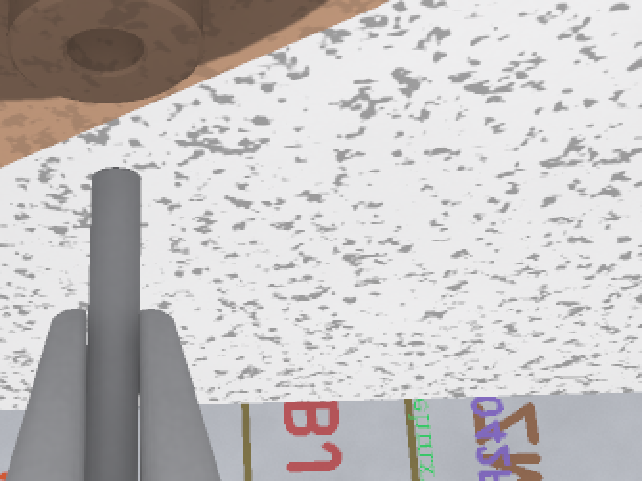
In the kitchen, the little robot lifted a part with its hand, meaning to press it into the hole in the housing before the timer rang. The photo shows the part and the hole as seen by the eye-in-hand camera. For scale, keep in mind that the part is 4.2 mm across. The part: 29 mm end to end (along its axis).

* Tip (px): (116, 175)
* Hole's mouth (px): (105, 53)
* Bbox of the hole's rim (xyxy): [66, 30, 143, 74]
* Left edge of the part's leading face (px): (91, 174)
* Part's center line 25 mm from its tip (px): (111, 471)
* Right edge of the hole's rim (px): (143, 53)
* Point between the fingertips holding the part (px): (113, 320)
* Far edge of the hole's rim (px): (105, 74)
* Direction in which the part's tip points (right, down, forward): [0.02, -0.96, 0.27]
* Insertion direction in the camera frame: [0.01, -0.93, 0.38]
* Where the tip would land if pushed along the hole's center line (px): (116, 140)

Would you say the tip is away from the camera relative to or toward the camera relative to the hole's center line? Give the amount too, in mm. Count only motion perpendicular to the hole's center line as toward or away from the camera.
Away, 12.8 mm

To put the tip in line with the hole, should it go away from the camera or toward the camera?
Toward

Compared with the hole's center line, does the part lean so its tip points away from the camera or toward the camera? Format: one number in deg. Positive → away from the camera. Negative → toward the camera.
-7

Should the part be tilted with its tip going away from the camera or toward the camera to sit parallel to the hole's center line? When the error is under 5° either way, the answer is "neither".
Away

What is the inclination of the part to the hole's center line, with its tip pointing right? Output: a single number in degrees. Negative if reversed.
+1
